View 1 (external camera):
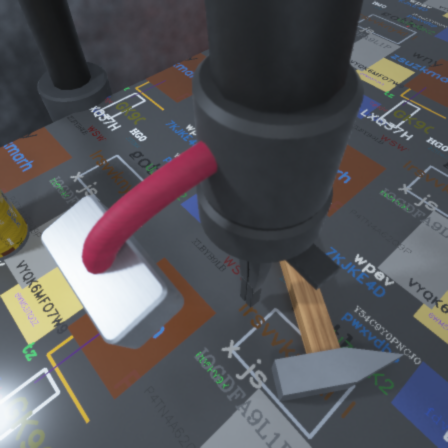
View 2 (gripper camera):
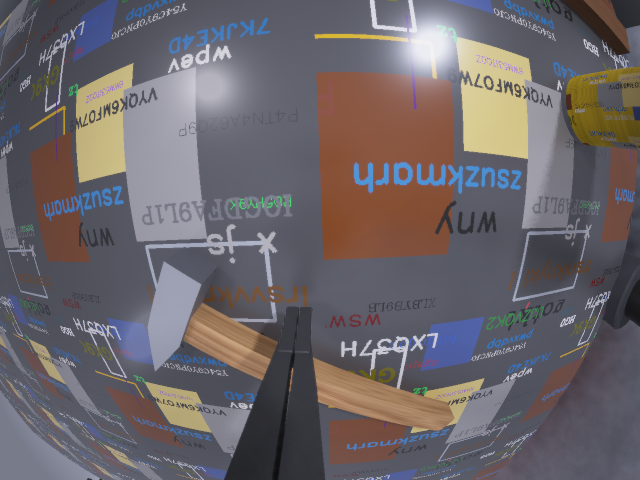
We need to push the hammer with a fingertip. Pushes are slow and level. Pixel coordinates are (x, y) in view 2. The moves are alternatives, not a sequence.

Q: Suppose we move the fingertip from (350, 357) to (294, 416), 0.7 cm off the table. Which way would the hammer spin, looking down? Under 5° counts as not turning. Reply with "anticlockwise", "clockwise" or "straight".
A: clockwise

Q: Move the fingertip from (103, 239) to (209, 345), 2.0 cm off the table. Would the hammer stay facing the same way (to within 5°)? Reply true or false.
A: true

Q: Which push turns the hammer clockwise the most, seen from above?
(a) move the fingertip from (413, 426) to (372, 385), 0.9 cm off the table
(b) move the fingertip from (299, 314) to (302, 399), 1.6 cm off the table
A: (b)
